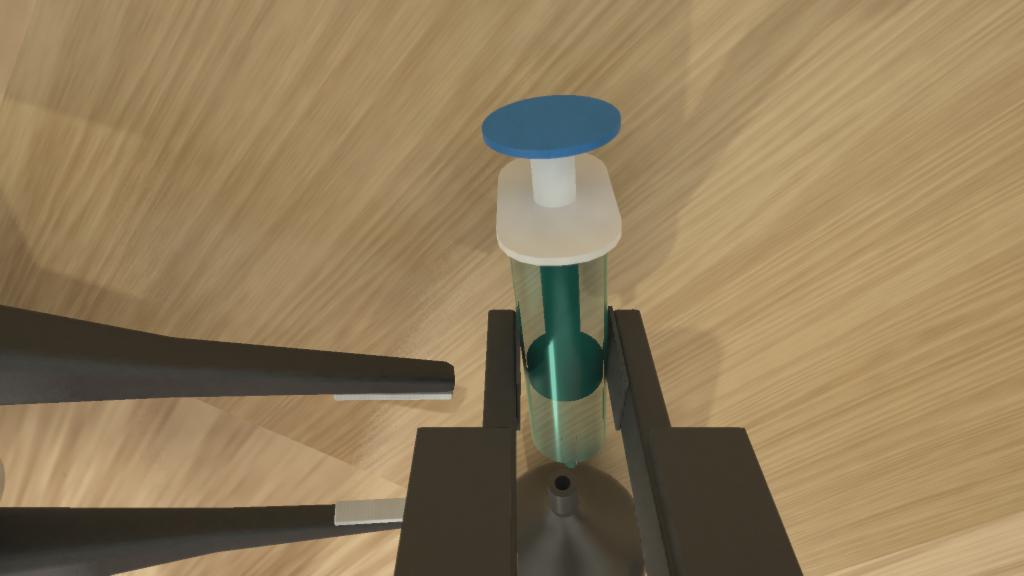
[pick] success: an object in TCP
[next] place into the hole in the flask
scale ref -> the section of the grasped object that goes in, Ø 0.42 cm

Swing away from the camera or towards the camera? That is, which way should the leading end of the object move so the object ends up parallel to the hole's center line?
Away

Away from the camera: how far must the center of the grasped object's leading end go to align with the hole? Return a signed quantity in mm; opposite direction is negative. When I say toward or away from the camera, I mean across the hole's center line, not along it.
0.1

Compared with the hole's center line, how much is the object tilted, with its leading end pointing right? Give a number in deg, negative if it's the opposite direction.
0.0
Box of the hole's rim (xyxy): [554, 475, 570, 490]
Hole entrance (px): (562, 482)
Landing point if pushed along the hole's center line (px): (571, 482)
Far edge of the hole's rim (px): (562, 475)

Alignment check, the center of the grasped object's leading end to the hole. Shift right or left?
Left
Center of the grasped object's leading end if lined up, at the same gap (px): (560, 463)
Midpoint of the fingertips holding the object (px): (562, 329)
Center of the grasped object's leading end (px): (570, 462)
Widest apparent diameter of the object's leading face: 12 px
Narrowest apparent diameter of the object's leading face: 10 px
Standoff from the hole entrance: 10.8 mm

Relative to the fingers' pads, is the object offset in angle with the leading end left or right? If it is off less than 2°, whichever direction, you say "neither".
Right
